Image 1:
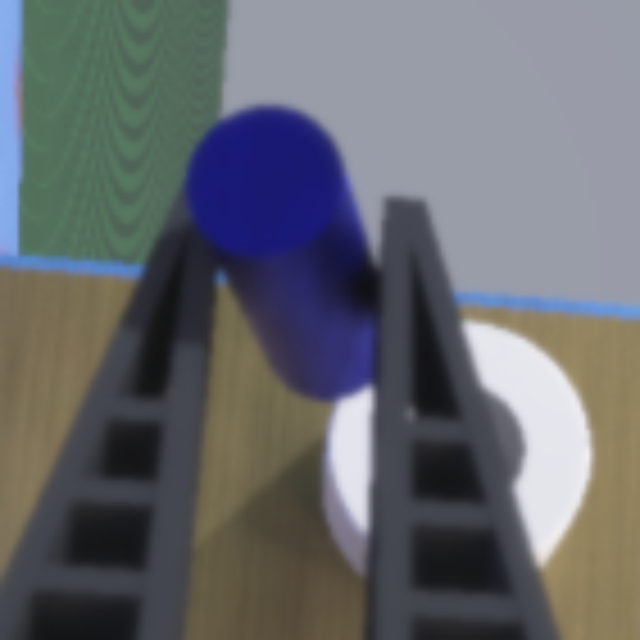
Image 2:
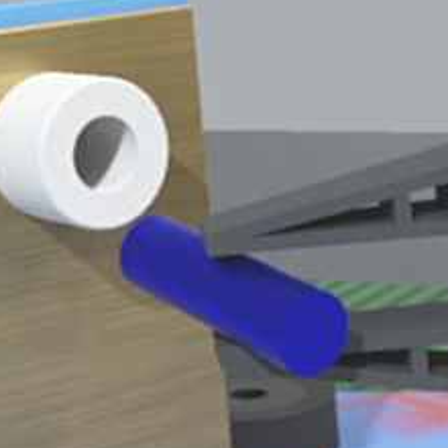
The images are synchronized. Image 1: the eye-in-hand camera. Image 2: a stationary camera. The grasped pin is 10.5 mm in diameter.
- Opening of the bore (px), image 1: (458, 447)
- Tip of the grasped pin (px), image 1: (329, 337)
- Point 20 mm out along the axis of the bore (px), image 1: (477, 386)
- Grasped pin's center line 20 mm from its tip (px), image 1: (294, 254)
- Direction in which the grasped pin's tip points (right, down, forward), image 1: [0.16, 0.32, 0.94]
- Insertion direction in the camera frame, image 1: [0.02, 0.30, 0.95]
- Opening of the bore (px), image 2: (106, 154)
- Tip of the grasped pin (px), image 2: (151, 252)
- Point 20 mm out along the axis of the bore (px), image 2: (184, 166)
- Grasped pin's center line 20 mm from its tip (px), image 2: (239, 296)
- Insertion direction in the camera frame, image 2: [-0.46, 0.01, 0.89]
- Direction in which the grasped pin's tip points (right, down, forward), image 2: [-0.46, -0.14, 0.88]
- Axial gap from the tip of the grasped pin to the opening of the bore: 0.0161 m
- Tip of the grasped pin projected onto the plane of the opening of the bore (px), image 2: (89, 237)
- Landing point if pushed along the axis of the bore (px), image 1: (325, 389)
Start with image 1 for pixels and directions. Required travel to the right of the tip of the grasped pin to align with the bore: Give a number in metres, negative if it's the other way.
+0.0112
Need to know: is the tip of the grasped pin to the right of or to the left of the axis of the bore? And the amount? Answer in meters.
Left, 0.0112 m
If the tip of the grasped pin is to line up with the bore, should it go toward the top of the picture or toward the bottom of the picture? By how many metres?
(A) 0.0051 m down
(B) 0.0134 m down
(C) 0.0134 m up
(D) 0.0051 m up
A
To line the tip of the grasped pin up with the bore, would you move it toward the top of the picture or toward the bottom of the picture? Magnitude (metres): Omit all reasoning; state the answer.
Down, 0.0051 m
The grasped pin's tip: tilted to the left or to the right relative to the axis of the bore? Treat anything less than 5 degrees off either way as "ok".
Right
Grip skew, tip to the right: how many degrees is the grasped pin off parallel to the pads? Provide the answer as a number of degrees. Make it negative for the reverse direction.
+9
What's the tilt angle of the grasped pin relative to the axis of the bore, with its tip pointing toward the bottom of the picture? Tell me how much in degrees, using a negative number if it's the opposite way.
+1
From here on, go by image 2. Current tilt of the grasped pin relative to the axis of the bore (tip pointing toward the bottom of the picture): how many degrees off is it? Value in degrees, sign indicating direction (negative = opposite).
-8
